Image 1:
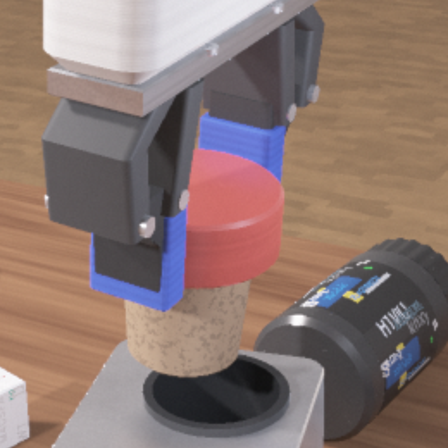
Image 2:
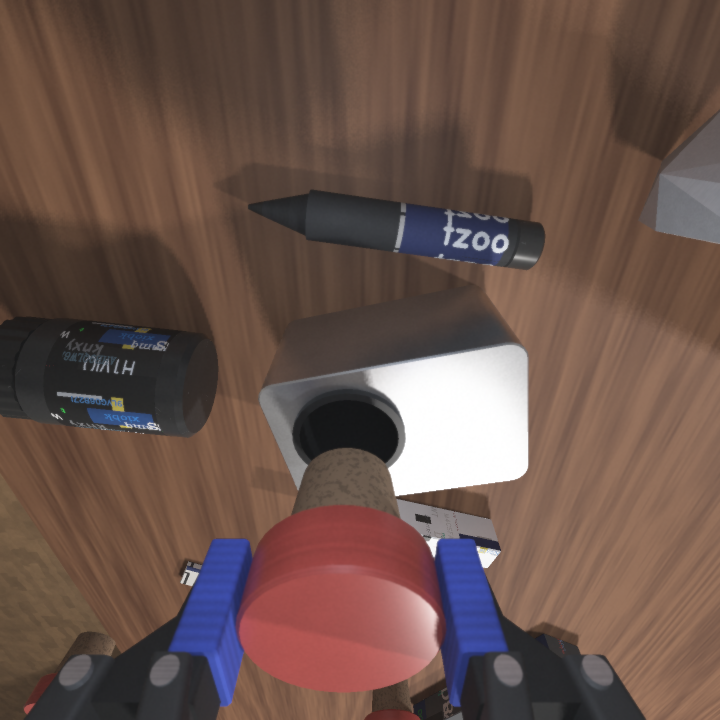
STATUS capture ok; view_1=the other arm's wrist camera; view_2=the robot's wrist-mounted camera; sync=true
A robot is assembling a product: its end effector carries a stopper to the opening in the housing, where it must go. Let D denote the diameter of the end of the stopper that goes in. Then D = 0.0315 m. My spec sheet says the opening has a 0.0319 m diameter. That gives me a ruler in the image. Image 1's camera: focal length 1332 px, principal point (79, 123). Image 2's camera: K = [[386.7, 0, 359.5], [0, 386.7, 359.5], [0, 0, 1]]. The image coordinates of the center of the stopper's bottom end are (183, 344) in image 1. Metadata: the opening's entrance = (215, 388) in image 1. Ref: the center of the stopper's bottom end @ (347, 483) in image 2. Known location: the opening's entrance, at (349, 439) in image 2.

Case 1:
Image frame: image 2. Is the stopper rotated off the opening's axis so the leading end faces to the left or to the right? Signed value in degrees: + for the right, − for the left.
-0.7
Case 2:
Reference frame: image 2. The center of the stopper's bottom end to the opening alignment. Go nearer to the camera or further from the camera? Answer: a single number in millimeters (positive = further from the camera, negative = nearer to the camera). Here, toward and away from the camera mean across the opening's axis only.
-9.1
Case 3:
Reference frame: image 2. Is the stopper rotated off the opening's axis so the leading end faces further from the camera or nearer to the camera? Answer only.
further
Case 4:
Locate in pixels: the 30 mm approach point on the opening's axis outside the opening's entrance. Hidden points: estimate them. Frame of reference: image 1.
(213, 280)
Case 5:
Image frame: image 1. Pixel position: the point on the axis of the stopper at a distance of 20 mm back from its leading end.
(186, 275)
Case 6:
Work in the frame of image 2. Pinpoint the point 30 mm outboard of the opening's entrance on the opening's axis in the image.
(344, 520)
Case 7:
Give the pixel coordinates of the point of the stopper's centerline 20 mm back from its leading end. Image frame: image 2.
(345, 538)
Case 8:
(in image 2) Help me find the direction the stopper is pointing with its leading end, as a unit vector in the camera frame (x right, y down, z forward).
[0.00, -0.44, 0.90]
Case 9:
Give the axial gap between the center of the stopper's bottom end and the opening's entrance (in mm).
10.0
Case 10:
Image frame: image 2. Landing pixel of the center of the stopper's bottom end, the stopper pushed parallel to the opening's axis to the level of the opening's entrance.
(348, 460)
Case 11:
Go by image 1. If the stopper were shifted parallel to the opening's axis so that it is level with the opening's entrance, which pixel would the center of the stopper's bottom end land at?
(184, 379)
